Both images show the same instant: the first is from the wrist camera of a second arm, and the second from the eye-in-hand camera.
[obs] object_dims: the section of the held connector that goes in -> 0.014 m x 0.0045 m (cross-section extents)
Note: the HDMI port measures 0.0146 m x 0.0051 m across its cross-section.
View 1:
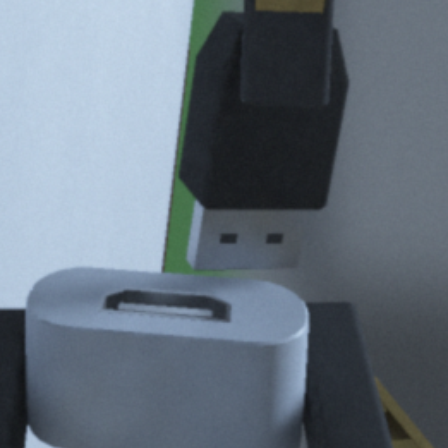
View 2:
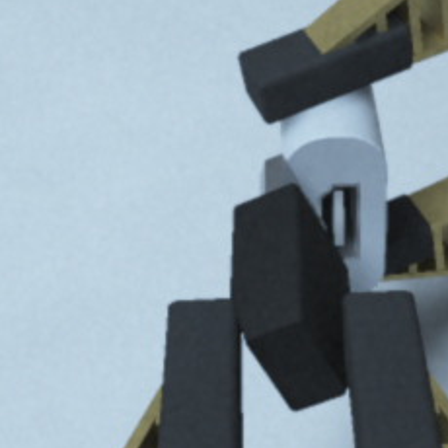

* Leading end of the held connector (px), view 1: (239, 261)
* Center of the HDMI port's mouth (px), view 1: (165, 303)
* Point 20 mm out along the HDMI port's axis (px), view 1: (168, 145)
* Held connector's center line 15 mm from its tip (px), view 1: (258, 149)
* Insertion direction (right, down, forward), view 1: [-0.01, 0.98, 0.21]
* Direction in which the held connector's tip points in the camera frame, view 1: [-0.13, 0.97, 0.20]
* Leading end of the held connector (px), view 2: (289, 195)
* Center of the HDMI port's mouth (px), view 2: (339, 223)
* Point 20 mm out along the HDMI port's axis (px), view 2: (352, 336)
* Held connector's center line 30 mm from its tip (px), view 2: (296, 359)
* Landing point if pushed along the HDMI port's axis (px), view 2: (289, 182)
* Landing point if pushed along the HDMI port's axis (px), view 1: (238, 280)
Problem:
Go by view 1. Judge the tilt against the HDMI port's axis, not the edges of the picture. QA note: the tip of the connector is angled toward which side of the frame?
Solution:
Left
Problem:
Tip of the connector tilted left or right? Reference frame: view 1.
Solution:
Left
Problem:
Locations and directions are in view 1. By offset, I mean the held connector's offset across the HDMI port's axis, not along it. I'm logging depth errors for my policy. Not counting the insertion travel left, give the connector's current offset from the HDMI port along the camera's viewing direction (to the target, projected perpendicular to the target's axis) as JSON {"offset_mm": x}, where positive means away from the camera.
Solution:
{"offset_mm": 6.7}
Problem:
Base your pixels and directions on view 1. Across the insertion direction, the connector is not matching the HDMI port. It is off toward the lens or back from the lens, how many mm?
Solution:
Back from the lens, 6.7 mm.
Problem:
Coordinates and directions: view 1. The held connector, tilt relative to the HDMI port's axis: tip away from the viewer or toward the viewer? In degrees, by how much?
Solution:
Toward, 1 degree
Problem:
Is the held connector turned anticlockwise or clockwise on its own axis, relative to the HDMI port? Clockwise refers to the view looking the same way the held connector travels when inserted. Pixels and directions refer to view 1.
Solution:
Anticlockwise
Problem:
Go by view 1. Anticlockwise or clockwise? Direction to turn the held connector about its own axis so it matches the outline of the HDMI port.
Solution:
Clockwise
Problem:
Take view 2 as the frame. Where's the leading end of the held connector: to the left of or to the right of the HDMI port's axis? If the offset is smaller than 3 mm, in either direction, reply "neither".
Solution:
Left
